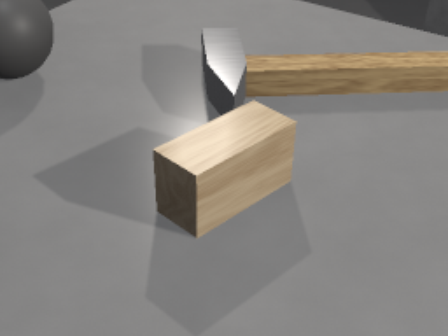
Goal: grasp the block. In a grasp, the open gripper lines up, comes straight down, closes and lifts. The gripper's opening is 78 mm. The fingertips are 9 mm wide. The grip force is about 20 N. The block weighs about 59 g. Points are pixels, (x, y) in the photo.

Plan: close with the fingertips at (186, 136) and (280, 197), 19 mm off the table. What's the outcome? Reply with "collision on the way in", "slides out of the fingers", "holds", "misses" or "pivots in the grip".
holds
